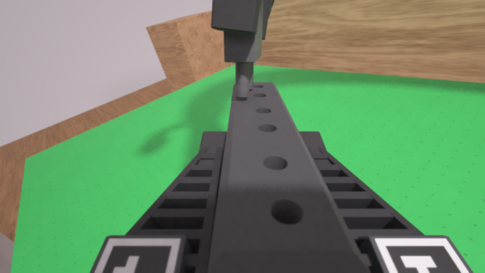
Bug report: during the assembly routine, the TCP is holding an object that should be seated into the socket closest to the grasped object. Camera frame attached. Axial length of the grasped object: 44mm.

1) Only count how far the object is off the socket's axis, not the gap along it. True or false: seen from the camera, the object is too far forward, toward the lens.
True
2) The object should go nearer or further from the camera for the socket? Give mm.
Further, 8.2 mm.
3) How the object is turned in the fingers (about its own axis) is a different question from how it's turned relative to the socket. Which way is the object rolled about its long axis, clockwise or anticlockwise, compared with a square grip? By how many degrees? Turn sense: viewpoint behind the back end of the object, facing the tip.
0°
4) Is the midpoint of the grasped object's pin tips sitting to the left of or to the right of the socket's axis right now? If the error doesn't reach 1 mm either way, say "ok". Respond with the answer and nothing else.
Left
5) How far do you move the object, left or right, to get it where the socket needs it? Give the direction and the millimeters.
7.1 mm right
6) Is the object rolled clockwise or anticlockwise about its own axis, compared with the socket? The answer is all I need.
Clockwise
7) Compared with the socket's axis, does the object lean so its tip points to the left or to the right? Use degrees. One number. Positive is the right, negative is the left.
0
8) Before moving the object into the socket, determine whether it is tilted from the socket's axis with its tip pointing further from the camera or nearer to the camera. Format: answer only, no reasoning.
Nearer
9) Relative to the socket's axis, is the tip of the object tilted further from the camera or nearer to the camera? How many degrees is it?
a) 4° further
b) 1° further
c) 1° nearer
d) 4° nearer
d
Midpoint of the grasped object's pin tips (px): (244, 92)
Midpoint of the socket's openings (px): (258, 90)
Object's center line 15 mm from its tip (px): (245, 61)
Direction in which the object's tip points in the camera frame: [-0.01, 0.91, 0.41]
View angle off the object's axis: 77°
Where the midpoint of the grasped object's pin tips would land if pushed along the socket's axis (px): (244, 95)
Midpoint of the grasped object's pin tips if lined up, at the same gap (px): (258, 88)
